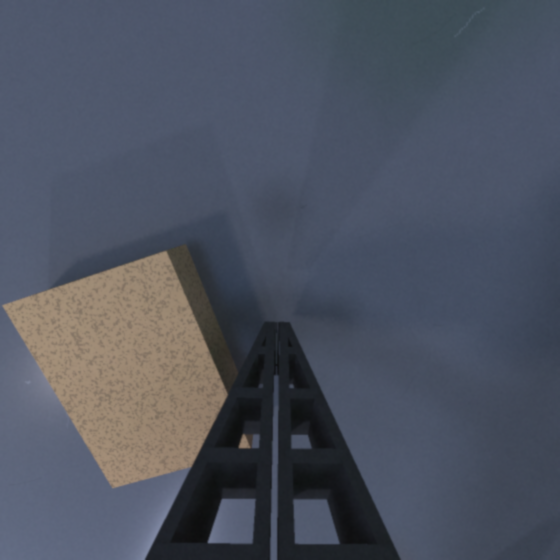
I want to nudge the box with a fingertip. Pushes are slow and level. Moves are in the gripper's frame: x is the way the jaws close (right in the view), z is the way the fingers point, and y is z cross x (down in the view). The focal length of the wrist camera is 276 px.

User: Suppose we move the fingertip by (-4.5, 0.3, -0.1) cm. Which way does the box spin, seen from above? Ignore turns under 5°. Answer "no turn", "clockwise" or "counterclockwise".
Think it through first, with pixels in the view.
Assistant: The push goes from (276, 333) to (173, 339).
In the view, it goes mostly left.
The center of mass is at (148, 368). Projected to the push's height, it's at (142, 376).
The push's line passes above the center of mass.
Pushing left, above the center of mass, turns it counterclockwise.
Answer: counterclockwise
